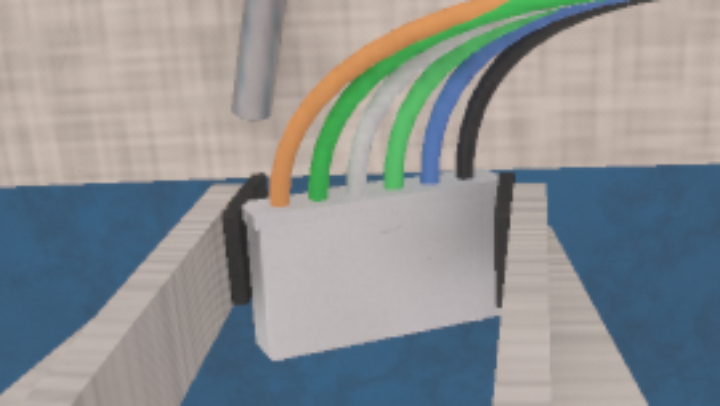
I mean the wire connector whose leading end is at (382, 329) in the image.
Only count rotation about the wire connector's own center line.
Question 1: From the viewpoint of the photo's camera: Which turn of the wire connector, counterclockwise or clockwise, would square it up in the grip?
Clockwise
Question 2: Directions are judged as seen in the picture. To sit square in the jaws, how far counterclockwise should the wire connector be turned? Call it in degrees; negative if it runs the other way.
-30
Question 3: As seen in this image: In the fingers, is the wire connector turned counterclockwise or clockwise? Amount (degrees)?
30° counterclockwise
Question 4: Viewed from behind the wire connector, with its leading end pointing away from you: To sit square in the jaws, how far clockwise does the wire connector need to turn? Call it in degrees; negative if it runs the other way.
30
